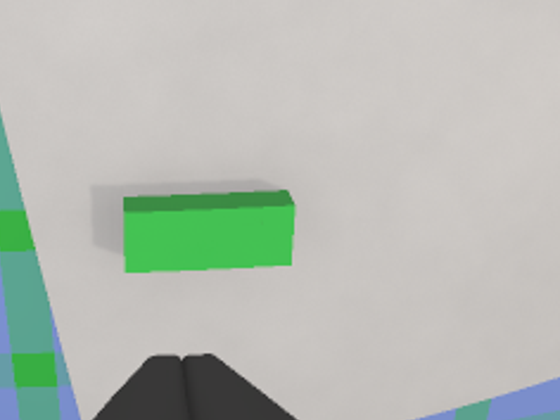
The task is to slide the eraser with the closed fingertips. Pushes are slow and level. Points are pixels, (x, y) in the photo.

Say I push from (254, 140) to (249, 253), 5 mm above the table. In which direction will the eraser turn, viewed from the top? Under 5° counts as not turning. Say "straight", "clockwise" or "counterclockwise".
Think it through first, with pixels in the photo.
In the photo, it goes mostly down.
The center of mass is at (207, 231).
The push's line passes right of the center of mass.
Pushing down, right of the center of mass, turns it clockwise.
Answer: clockwise
